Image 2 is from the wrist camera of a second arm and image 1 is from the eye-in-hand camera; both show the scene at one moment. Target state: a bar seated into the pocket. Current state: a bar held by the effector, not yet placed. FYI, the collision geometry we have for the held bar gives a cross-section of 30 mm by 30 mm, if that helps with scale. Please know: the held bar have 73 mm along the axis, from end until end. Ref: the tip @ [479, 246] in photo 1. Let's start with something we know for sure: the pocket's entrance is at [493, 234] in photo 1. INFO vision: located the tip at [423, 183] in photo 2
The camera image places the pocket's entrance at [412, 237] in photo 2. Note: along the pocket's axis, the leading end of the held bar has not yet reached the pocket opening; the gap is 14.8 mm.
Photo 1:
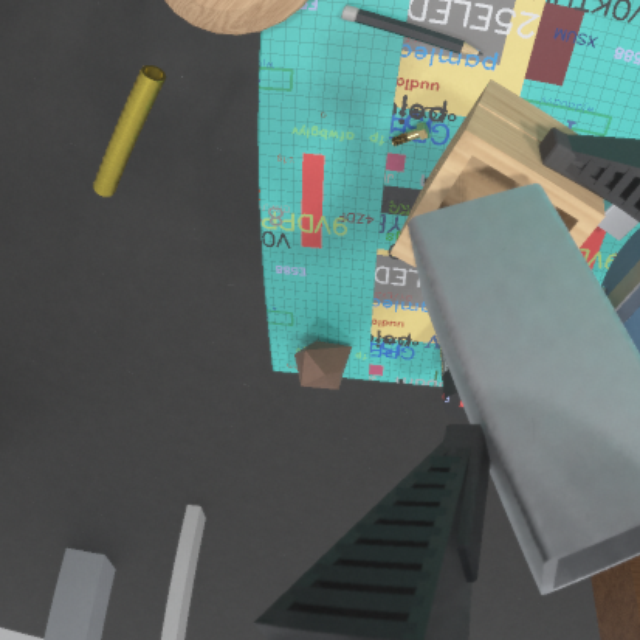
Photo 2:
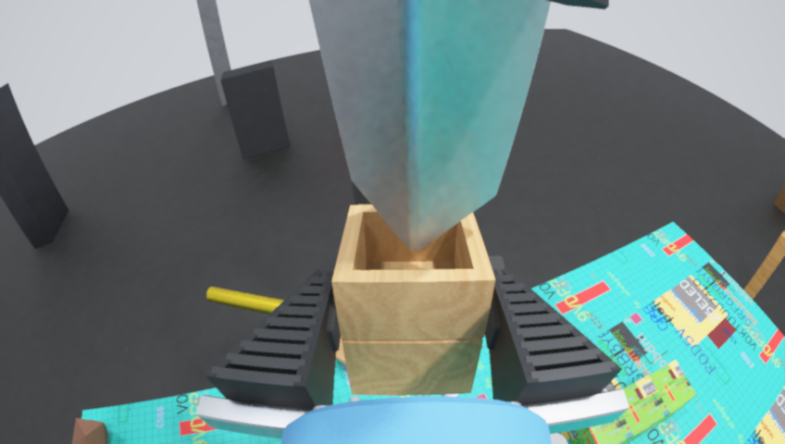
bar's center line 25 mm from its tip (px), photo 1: [519, 331]
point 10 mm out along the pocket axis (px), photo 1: [488, 254]
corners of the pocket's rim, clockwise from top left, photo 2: [363, 211], [458, 210], [474, 268], [352, 270]
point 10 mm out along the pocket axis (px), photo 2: [412, 205]
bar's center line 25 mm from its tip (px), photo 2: [424, 119]
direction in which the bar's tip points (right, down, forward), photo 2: [0.05, 0.48, 0.87]
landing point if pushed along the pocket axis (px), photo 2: [422, 230]
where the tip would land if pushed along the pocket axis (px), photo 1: [487, 217]
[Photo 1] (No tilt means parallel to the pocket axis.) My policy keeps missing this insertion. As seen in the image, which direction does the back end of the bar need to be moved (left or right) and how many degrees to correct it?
Left, 28 degrees
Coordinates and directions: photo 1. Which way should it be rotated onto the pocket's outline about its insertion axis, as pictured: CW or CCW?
CW
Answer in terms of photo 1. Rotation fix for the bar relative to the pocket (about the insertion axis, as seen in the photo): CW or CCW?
CW
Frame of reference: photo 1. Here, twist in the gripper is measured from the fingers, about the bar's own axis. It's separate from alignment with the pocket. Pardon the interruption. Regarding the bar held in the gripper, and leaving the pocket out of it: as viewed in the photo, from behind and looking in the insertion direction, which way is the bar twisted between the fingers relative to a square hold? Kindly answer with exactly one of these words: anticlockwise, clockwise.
clockwise
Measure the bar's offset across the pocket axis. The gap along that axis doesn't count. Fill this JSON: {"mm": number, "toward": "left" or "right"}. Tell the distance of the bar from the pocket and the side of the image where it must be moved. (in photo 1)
{"mm": 3, "toward": "right"}
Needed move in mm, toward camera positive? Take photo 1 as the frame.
-4 mm
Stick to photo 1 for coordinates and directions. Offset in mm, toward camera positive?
4 mm
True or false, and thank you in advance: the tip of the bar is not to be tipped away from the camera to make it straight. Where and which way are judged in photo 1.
False
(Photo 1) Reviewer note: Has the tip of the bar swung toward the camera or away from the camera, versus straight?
The tip has swung 13° toward the camera.
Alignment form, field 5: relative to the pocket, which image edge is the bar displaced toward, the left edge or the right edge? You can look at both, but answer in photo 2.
Right edge
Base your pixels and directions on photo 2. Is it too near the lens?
No
